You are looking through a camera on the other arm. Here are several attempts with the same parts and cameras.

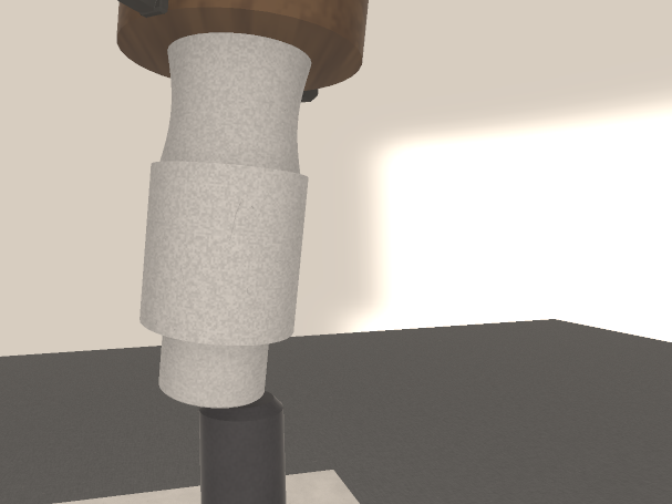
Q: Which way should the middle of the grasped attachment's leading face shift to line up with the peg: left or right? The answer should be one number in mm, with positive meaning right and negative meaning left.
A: +6
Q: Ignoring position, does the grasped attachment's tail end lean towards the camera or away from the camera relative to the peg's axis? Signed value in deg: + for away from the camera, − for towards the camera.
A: -6.5

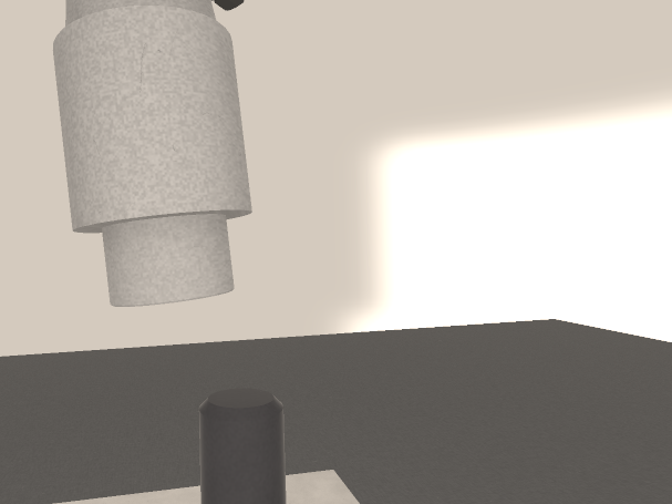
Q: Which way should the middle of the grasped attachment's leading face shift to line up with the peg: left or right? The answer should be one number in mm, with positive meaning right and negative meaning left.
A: +13
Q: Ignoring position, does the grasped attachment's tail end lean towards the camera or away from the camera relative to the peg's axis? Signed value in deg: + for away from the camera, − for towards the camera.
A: -1.0

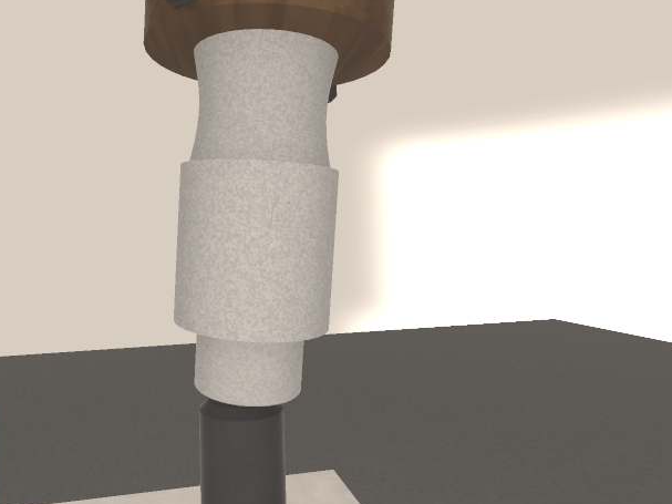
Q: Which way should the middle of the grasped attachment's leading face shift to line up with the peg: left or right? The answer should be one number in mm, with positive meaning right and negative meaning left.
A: -1
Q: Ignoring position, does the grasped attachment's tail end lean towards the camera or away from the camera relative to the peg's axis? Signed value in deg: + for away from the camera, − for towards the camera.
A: -5.8

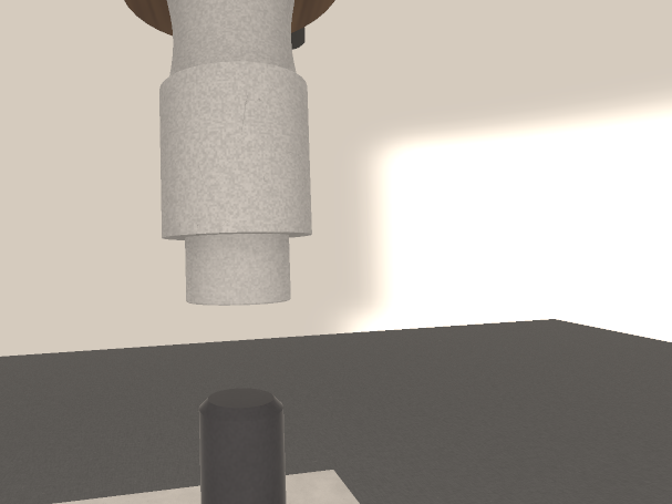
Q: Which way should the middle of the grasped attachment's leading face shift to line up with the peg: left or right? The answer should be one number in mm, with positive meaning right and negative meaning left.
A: 0
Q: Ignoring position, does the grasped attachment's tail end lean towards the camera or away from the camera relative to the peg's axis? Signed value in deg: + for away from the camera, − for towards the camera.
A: 0.0

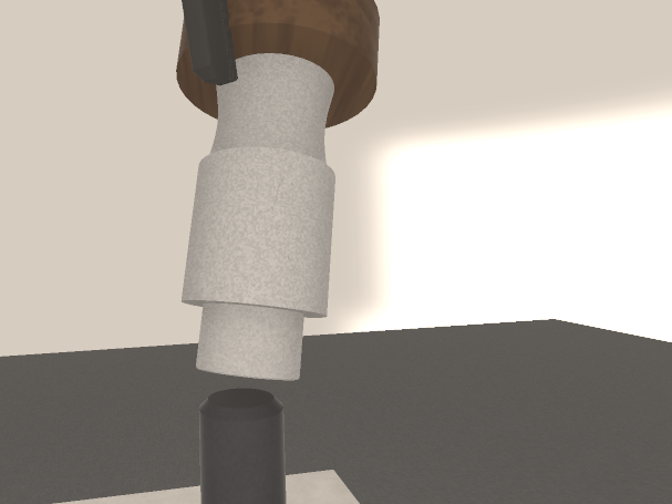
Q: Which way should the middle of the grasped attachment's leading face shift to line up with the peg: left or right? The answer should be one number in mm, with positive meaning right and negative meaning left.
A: -2
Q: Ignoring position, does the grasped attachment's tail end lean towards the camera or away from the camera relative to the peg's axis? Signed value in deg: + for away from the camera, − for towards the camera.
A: +9.6

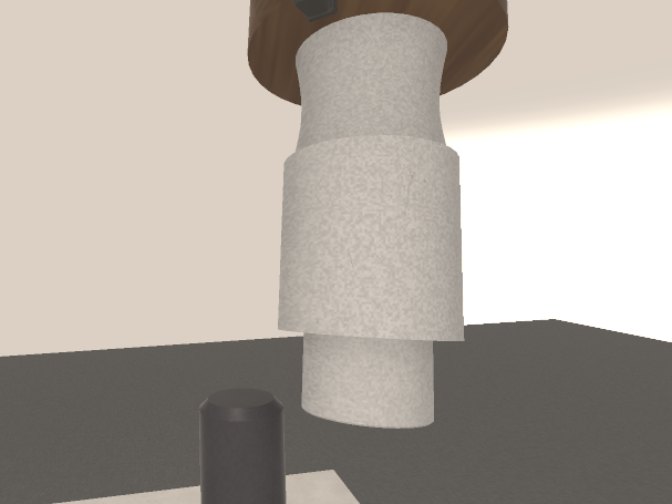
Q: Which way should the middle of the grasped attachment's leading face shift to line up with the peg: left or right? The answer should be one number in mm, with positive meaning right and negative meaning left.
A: -24
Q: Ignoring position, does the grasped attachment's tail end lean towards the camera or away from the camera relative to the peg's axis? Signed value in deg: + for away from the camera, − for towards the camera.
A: +7.1
